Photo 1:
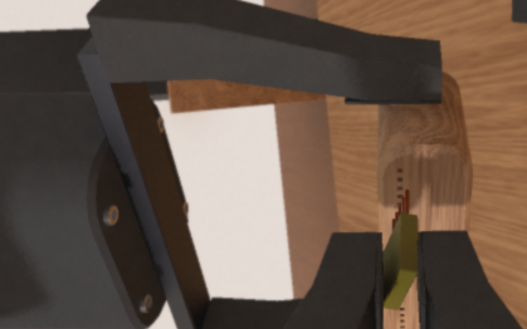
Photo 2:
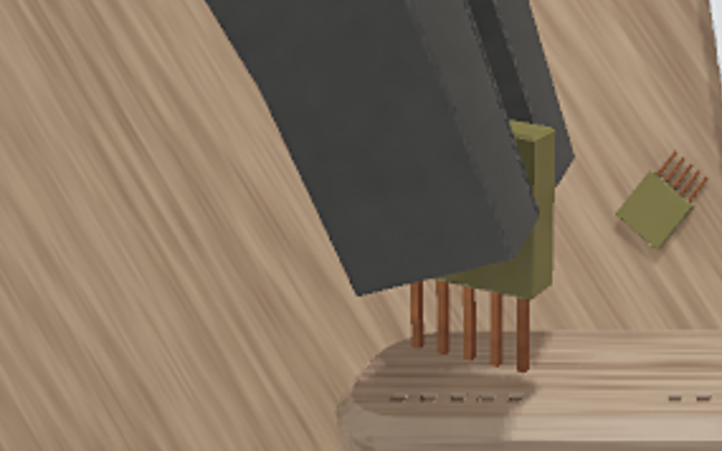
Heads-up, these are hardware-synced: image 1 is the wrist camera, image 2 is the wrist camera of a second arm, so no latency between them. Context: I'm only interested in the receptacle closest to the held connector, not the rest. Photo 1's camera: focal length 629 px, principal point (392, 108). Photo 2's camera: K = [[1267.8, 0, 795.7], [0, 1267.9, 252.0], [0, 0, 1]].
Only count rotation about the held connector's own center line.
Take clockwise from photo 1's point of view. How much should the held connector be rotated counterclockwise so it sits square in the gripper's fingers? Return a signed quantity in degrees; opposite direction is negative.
+17
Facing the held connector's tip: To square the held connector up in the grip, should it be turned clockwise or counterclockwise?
Clockwise
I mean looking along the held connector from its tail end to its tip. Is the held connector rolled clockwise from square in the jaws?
Yes
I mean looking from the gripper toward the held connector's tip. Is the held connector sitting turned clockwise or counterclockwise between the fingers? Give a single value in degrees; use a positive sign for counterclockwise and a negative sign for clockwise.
-17
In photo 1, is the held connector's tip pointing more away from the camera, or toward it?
Away
